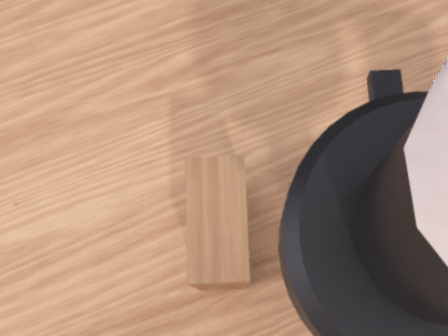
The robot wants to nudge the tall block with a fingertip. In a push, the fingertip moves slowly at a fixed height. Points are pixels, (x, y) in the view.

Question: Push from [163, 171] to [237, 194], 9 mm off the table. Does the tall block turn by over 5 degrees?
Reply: Yes
